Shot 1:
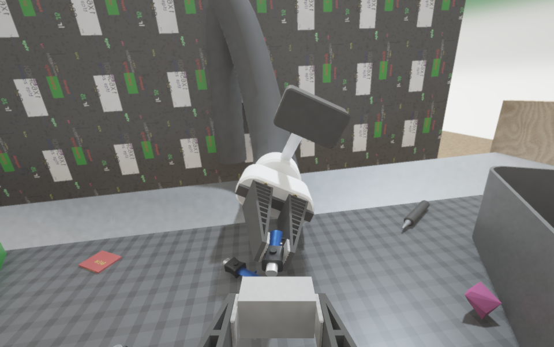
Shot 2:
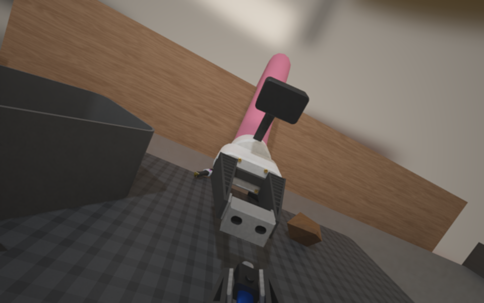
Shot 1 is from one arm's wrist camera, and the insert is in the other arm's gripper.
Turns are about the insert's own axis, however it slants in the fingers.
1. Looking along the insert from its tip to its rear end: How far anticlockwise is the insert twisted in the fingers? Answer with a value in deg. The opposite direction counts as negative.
23

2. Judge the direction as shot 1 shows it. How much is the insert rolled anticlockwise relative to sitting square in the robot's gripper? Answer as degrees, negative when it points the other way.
23

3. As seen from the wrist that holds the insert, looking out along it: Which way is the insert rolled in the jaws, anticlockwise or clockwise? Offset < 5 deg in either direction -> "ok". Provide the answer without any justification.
clockwise

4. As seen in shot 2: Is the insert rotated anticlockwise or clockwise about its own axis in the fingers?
clockwise
